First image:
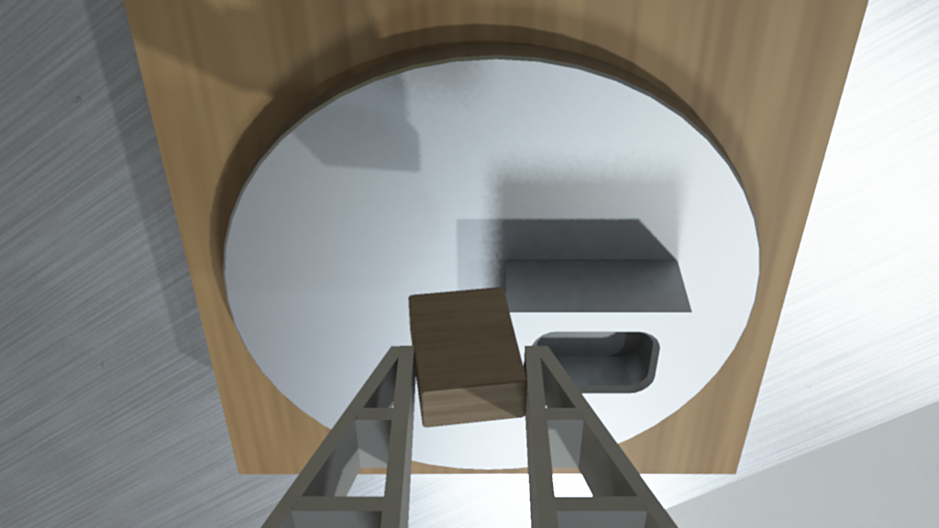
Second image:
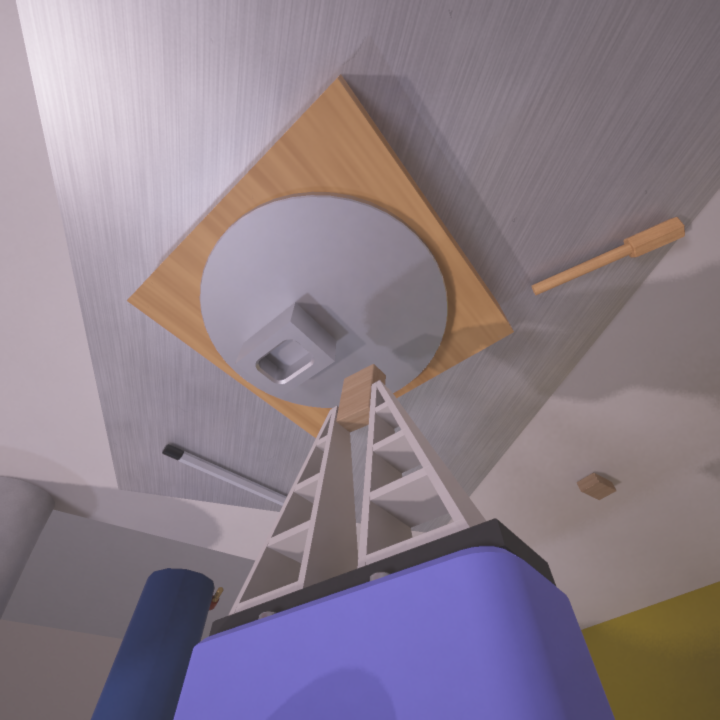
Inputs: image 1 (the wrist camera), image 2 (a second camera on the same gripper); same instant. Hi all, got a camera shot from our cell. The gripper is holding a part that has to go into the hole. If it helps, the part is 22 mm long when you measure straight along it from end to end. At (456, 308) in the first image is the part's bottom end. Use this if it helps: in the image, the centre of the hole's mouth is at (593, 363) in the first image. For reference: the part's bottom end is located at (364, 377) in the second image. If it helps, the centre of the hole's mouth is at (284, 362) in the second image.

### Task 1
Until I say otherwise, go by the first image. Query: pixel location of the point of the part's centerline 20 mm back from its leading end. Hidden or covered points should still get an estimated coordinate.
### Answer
(472, 393)

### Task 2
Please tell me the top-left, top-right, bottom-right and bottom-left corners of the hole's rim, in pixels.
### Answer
(537, 335), (656, 335), (647, 389), (534, 389)

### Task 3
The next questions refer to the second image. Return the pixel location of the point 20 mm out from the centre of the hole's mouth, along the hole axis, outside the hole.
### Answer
(276, 395)

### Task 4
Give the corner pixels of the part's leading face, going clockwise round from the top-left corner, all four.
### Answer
(343, 378), (373, 363), (386, 375), (356, 390)

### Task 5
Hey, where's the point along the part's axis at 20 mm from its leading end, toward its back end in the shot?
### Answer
(359, 415)

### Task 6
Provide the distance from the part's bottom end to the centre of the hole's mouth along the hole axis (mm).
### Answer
9 mm

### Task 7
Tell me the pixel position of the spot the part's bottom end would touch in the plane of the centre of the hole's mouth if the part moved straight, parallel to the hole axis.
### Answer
(364, 363)

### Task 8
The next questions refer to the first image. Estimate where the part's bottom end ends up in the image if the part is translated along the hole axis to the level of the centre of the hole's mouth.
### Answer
(456, 275)

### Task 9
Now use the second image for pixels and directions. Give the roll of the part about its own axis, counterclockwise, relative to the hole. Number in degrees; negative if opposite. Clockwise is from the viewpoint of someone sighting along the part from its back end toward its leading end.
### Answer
0

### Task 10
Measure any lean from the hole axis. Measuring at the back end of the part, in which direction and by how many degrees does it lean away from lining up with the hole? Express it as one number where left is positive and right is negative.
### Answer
+5°

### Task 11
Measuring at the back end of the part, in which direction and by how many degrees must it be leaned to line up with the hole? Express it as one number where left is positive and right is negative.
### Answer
-5°

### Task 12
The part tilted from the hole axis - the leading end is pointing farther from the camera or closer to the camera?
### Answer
Closer

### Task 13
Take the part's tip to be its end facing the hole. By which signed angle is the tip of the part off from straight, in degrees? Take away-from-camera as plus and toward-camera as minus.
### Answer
-6°

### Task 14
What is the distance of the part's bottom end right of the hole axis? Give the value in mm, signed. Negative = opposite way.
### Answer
+34
